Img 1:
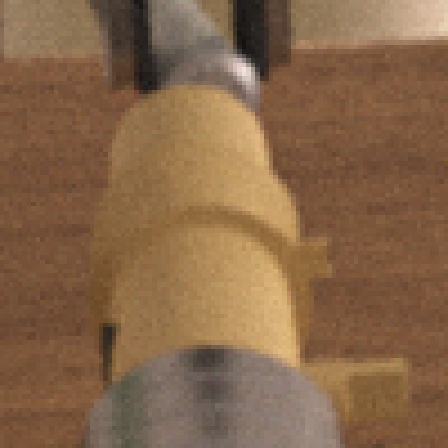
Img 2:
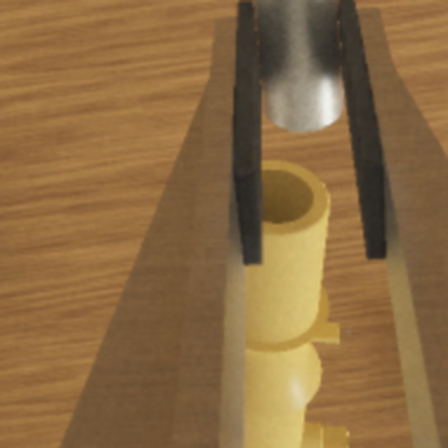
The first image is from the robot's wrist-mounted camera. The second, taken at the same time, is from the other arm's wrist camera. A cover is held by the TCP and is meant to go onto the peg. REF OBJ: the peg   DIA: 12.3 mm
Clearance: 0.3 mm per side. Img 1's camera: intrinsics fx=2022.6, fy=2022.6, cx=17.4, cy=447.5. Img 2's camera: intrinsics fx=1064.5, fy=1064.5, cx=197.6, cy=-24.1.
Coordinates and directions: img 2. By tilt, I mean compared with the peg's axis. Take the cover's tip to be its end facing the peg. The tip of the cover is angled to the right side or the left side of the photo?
It is angled to the right side.
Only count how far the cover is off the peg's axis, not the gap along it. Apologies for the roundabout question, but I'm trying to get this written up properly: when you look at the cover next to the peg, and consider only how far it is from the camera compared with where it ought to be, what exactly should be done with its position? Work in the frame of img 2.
Move it closer to the camera
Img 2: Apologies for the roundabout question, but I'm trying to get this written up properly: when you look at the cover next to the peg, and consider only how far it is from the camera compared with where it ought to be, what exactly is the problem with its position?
It's too far from the camera
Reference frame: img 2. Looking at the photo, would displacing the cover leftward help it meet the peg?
No
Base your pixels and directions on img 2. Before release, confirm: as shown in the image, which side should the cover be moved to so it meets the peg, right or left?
Right
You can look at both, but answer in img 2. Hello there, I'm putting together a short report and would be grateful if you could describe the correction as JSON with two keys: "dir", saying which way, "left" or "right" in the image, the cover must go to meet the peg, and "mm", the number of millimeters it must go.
{"dir": "right", "mm": 5.8}
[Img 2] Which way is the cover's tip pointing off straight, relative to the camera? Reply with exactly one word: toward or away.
toward
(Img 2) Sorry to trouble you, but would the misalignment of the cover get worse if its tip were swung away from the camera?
No
